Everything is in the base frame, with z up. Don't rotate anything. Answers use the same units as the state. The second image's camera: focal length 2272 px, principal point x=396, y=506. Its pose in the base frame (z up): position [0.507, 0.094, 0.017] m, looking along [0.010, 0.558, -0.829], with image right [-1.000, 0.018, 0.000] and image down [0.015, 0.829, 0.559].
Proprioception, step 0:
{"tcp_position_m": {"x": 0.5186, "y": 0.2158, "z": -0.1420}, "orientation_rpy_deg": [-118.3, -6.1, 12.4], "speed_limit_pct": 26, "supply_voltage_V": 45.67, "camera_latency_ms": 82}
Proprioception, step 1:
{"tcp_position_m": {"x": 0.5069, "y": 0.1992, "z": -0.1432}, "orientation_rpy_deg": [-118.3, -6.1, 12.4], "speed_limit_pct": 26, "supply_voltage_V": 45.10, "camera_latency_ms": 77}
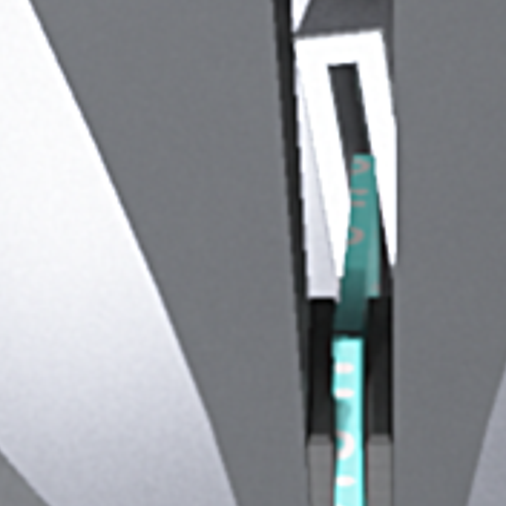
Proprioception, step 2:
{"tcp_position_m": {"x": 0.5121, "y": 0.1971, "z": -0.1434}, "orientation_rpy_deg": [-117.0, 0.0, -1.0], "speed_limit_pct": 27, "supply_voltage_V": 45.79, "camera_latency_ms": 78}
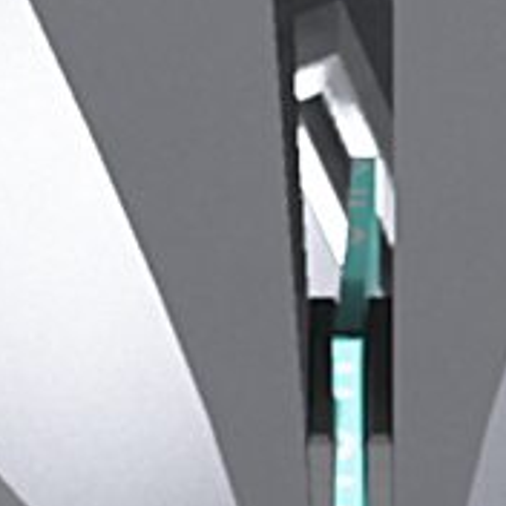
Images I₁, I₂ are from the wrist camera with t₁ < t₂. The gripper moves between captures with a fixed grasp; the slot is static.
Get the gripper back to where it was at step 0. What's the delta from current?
{"x": 0.0065, "y": 0.0187, "z": 0.0014}
